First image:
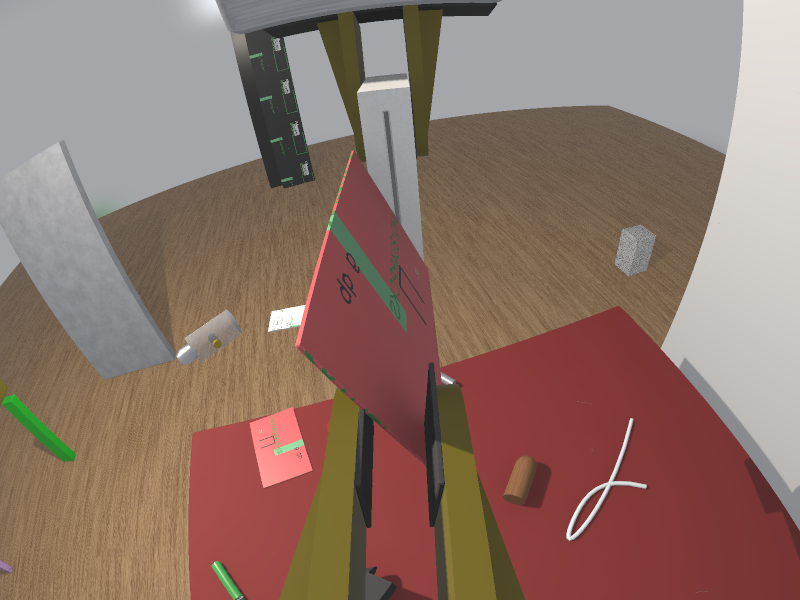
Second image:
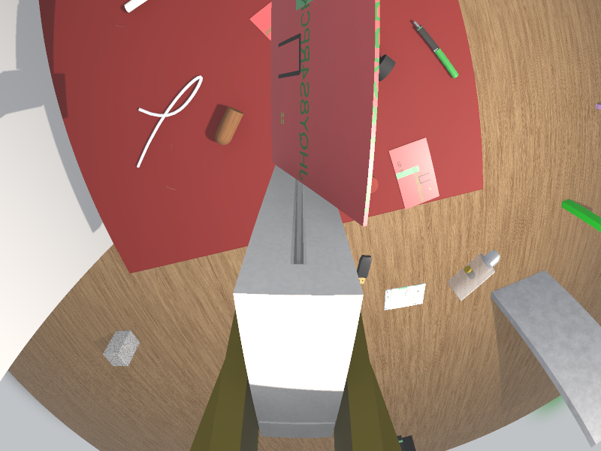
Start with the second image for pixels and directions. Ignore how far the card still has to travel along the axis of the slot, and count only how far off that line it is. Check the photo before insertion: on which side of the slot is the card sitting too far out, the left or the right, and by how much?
The right, 1 mm
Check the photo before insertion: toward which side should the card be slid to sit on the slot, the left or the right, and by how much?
The left, 1 mm
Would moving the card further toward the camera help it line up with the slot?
Yes
